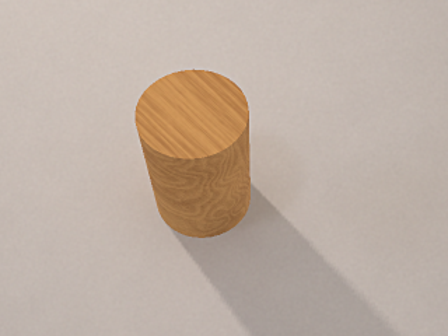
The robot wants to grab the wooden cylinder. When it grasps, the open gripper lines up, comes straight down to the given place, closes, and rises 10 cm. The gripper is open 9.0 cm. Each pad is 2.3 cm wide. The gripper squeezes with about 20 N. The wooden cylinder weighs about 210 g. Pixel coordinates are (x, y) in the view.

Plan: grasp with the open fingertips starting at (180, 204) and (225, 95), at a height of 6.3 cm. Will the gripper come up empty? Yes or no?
No
